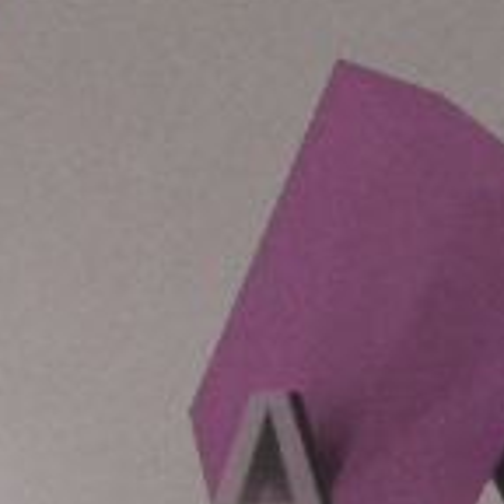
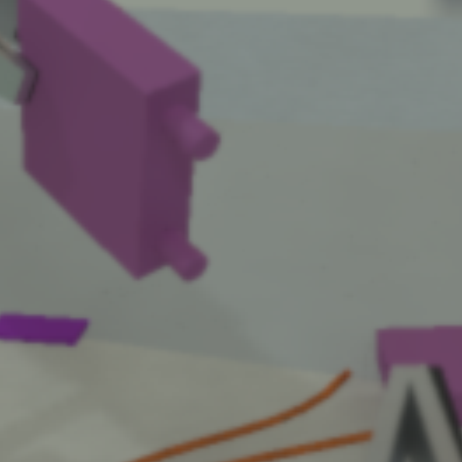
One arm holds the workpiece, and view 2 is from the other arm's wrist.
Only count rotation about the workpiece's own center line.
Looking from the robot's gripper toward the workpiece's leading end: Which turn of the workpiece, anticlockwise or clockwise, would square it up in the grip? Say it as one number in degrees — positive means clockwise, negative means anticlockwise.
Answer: -21
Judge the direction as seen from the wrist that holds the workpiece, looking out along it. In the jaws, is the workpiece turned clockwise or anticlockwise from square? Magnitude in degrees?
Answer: 21° clockwise
